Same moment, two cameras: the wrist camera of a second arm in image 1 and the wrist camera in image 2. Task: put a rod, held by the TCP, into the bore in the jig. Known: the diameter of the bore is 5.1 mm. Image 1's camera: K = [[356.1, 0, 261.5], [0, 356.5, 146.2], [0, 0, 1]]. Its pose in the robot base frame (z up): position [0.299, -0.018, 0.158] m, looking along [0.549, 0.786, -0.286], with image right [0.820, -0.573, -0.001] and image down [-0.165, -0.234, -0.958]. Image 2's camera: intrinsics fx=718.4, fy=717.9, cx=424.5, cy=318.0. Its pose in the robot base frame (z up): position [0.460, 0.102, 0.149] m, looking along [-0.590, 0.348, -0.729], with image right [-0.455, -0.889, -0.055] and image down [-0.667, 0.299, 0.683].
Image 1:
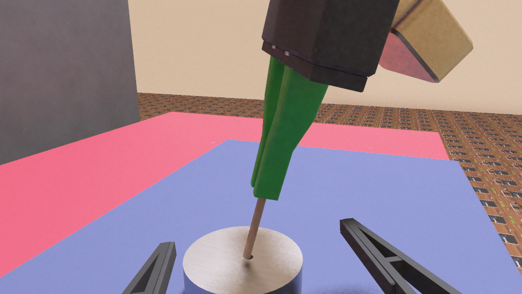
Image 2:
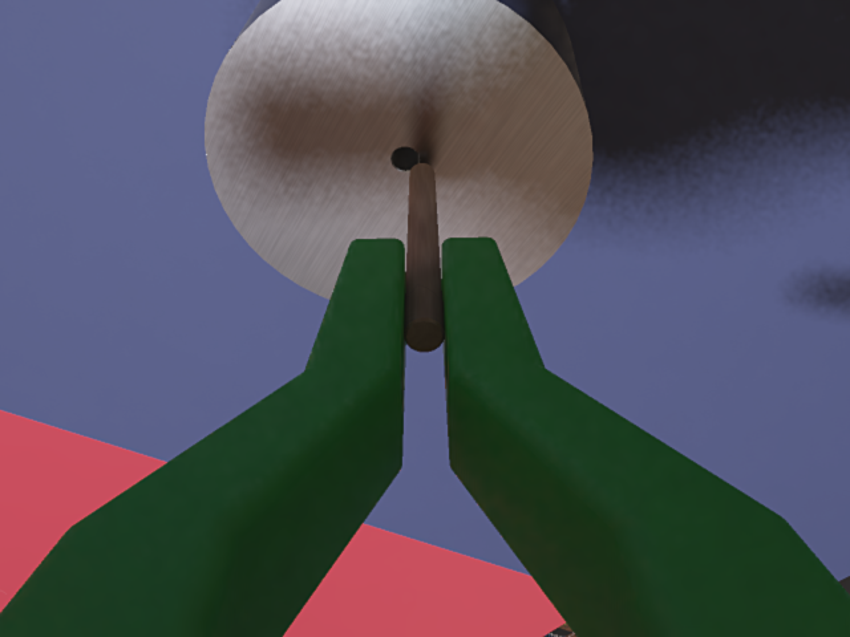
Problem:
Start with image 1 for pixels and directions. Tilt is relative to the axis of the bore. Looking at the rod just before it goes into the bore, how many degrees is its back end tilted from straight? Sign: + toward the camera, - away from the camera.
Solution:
+2°

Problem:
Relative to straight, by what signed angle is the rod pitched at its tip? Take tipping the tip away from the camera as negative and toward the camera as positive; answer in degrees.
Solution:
-2°

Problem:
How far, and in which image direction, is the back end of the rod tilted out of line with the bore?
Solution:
14° to the right

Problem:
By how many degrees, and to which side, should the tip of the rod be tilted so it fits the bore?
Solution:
14° to the right

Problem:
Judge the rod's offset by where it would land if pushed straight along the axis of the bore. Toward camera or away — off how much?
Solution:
3.5 mm toward the camera.
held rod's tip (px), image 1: (246, 256)
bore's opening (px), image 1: (248, 256)
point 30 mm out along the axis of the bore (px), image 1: (248, 212)
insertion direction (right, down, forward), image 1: [0.00, 0.96, 0.29]
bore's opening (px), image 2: (405, 159)
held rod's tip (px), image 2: (422, 174)
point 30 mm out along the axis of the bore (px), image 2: (391, 258)
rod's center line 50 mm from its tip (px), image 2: (423, 301)
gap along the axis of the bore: 2.4 mm
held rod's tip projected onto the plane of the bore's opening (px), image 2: (422, 168)
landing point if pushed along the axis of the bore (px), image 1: (246, 260)

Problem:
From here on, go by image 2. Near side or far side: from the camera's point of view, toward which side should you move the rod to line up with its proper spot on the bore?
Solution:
Near side

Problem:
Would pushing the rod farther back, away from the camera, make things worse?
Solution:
Yes

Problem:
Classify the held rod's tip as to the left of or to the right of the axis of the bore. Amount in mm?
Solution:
right, 3.5 mm
